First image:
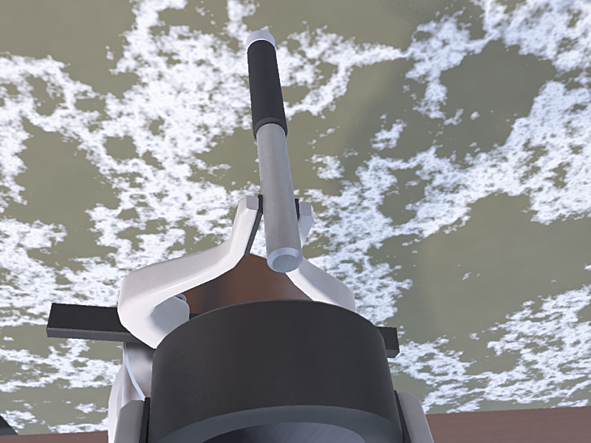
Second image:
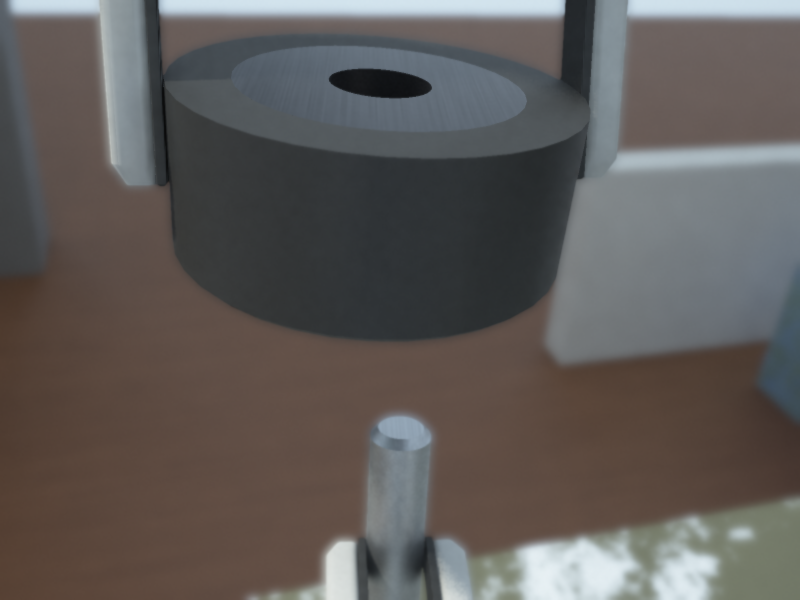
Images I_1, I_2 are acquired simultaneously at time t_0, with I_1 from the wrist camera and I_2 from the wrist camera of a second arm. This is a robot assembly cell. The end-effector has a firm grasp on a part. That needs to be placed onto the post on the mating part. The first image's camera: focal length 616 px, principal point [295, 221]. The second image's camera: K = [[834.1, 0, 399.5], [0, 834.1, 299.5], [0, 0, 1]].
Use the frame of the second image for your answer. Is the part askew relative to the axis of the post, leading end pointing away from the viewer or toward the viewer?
away

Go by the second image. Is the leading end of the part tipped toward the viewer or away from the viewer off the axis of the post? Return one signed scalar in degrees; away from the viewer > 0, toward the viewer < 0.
8

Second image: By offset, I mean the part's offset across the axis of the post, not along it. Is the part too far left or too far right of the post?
left

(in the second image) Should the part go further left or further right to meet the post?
right

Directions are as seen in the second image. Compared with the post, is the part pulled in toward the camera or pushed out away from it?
Pulled in

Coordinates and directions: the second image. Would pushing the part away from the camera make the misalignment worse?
No
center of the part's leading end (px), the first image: [269, 356]
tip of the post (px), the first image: [285, 263]
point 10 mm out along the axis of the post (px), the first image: [289, 302]
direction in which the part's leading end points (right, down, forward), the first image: [-0.09, -0.78, 0.62]
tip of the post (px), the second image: [401, 427]
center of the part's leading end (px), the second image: [368, 243]
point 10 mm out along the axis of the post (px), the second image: [405, 348]
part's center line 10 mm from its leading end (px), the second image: [375, 151]
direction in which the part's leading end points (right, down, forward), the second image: [-0.09, 0.86, 0.50]
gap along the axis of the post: 22.2 mm
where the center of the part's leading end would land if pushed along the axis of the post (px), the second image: [361, 428]
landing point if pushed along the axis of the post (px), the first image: [262, 263]

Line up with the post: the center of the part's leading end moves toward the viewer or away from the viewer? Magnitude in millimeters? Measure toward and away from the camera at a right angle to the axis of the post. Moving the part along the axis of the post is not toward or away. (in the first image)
away, 0.8 mm

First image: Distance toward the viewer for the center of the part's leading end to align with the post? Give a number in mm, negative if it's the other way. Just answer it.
-0.8
